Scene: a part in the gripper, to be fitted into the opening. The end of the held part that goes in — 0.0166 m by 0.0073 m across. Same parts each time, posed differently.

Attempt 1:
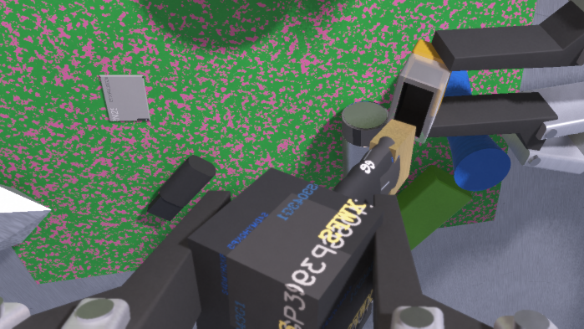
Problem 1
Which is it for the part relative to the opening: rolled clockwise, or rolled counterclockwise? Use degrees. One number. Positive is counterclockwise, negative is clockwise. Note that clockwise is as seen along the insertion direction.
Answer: 9

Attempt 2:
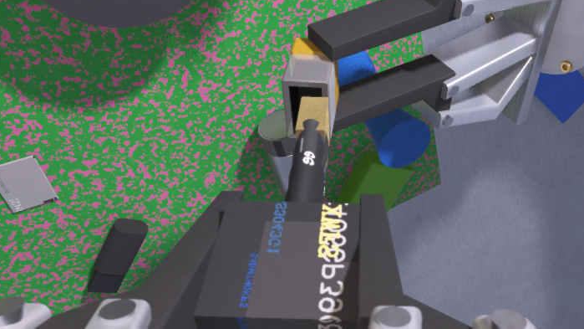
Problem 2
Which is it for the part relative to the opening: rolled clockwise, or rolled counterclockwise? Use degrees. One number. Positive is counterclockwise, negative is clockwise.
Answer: 0

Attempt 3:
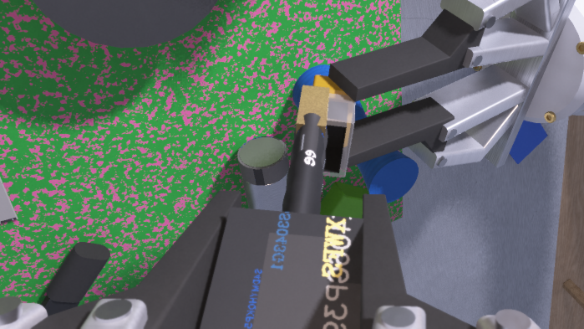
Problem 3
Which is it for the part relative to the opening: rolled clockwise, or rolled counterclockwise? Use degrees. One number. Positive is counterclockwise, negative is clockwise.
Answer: 2

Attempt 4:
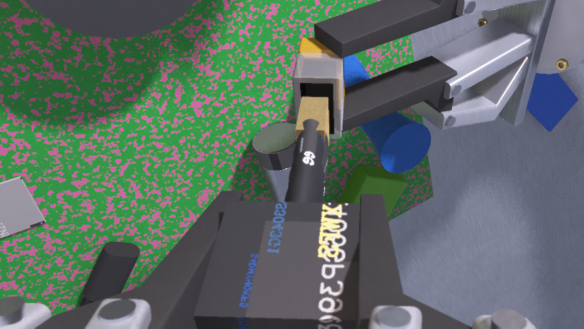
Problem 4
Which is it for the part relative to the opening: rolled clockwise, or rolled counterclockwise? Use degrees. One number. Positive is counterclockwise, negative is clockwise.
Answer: 0

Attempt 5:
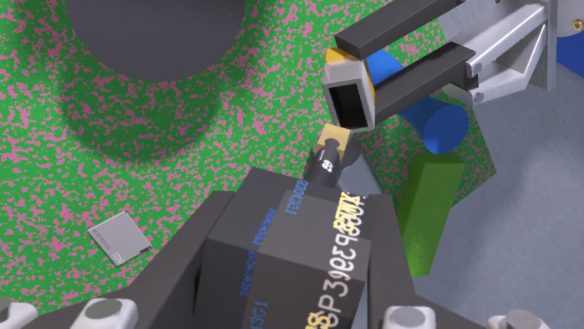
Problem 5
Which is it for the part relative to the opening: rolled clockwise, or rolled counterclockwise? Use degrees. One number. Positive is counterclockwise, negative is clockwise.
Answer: -25
